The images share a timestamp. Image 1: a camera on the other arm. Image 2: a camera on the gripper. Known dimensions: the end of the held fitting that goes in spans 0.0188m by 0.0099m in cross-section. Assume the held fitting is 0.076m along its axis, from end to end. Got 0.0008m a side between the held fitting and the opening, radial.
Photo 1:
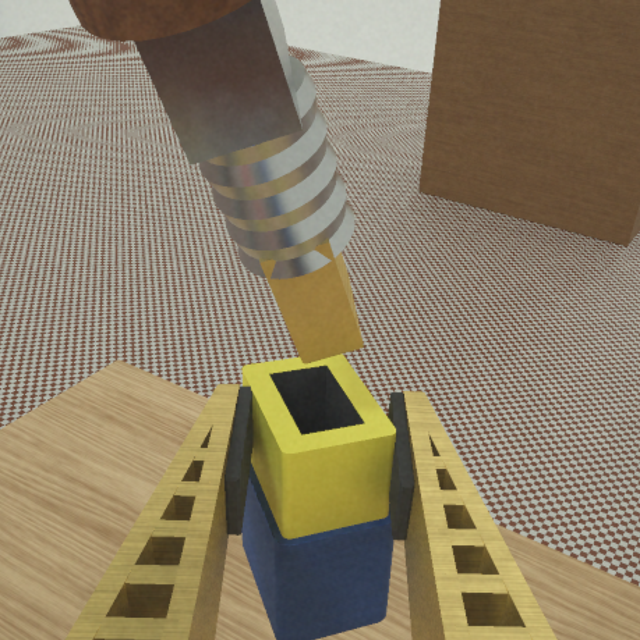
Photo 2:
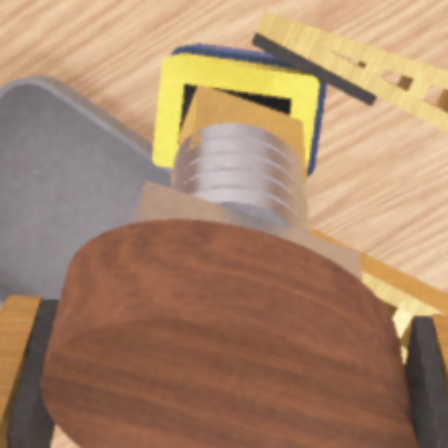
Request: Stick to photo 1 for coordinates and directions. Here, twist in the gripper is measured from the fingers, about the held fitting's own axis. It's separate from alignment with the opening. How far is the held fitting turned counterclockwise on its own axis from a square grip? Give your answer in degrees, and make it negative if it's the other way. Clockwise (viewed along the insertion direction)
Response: -18.0

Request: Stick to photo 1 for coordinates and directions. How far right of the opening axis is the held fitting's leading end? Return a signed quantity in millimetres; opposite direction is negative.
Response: +1.9

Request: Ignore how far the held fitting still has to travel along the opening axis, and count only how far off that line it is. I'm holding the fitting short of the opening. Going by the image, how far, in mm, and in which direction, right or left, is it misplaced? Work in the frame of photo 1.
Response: 1.9 mm, right

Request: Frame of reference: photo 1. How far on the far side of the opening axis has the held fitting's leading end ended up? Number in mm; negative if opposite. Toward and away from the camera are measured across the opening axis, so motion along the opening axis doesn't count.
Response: -2.0

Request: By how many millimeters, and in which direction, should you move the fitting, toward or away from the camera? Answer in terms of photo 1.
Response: 2.0 mm away from the camera

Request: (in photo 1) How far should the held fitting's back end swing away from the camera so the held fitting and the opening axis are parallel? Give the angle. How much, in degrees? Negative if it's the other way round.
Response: +13.5

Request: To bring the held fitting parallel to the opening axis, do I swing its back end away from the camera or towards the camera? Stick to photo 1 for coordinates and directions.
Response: away

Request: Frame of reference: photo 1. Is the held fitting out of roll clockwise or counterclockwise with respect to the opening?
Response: clockwise

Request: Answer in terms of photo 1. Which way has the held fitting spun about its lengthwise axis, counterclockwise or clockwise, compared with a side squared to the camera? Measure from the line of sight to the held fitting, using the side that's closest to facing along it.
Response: clockwise
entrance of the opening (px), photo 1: (315, 397)
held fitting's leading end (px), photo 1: (328, 320)
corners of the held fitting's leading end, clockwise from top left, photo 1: (296, 295), (348, 280), (363, 347), (305, 364)
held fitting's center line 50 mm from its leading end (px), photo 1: (212, 9)
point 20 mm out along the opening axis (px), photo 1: (317, 295)
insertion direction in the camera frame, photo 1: [-0.04, 0.83, 0.55]
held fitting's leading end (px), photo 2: (241, 125)
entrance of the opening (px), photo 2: (234, 121)
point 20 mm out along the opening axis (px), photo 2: (223, 132)
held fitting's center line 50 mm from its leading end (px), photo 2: (237, 294)
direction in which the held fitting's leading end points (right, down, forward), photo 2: [-0.01, -0.61, 0.79]
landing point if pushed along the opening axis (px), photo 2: (248, 117)
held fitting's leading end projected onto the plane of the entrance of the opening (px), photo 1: (325, 404)

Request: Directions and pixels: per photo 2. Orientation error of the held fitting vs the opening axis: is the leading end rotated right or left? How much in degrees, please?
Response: left, 3.7°

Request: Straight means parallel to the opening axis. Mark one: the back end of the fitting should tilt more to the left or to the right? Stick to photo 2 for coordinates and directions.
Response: left
